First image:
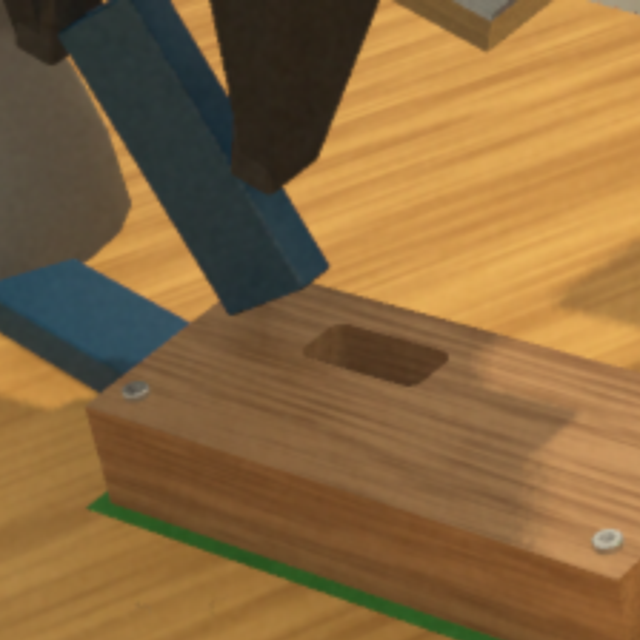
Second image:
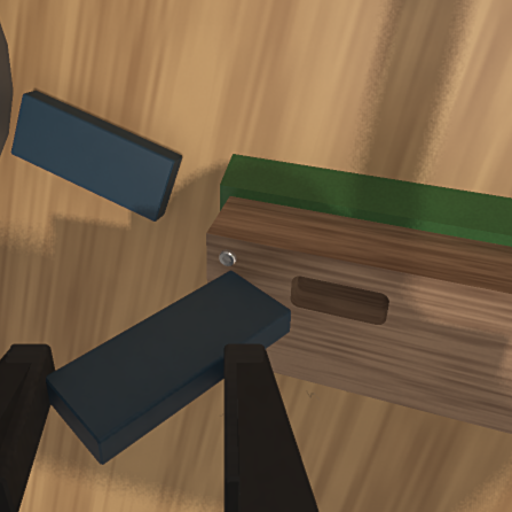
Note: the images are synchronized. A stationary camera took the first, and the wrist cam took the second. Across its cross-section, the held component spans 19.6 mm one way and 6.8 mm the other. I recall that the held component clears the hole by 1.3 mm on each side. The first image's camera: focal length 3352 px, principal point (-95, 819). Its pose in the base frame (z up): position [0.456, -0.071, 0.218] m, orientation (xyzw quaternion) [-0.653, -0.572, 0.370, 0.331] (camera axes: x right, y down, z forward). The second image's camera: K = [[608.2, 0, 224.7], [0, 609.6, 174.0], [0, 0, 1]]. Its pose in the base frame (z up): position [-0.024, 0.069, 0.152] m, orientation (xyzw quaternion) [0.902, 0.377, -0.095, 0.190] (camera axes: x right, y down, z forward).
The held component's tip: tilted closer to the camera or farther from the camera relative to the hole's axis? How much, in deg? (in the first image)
Closer, 21.9°
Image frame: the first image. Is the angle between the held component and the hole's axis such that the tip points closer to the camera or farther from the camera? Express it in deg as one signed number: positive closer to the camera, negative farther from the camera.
21.9
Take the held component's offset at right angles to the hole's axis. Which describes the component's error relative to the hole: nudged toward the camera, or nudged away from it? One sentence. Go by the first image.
It's nudged away from the camera.
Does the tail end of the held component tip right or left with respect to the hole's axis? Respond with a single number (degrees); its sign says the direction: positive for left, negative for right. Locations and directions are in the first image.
18.6
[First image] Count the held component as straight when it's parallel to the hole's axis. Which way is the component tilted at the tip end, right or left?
Right
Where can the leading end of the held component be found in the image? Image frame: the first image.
(280, 293)
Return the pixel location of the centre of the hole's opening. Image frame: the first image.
(374, 354)
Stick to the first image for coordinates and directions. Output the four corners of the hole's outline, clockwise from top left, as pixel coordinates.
(295, 354), (337, 321), (455, 354), (414, 389)
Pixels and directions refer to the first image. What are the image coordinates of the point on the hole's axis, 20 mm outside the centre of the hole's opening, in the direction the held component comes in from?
(350, 236)
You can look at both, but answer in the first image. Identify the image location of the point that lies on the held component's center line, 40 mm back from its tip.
(137, 57)
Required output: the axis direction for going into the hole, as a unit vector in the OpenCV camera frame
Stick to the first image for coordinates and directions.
[0.26, 0.75, 0.61]
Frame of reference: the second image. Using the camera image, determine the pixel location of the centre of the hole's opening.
(338, 300)
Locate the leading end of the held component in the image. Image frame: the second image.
(259, 299)
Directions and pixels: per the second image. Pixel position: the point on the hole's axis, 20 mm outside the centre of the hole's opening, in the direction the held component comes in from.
(321, 363)
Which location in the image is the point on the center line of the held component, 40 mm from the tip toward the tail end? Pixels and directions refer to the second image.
(112, 393)
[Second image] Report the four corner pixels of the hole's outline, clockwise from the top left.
(292, 274), (390, 295), (385, 326), (289, 305)
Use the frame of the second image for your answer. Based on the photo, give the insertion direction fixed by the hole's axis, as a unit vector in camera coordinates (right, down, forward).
[0.32, -0.47, 0.82]
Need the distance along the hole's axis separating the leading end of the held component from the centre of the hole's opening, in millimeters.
6.0 mm
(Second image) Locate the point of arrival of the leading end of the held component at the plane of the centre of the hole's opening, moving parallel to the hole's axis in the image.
(266, 283)
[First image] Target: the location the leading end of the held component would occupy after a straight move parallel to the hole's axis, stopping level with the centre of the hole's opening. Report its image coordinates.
(287, 327)
